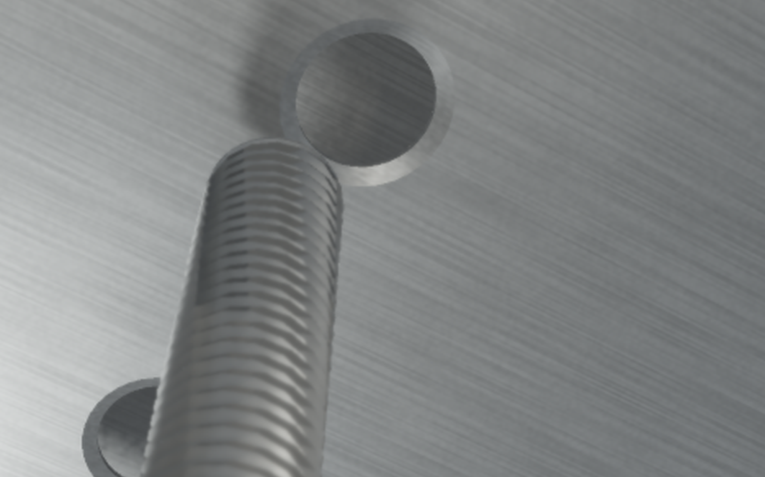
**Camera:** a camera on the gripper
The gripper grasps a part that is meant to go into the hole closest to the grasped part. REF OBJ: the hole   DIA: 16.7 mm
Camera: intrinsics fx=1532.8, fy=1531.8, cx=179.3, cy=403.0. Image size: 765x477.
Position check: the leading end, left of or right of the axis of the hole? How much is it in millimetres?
Left, 12.8 mm
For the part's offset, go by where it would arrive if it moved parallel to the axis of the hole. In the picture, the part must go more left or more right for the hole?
More right
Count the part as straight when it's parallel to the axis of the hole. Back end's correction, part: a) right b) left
a
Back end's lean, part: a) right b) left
b
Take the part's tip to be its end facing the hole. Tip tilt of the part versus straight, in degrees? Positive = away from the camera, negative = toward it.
-3°
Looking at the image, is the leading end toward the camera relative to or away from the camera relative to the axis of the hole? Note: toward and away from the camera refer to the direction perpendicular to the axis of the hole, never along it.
Away
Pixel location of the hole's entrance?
(367, 104)
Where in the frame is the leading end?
(274, 196)
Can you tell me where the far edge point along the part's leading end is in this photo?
(288, 251)
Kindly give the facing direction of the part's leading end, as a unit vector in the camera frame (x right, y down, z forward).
[0.12, -0.59, 0.80]
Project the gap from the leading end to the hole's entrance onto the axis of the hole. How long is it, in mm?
11.9 mm
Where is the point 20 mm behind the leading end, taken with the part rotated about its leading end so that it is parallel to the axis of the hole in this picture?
(286, 275)
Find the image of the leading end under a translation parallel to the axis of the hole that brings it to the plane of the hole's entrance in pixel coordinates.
(267, 157)
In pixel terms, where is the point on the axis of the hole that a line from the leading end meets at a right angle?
(379, 142)
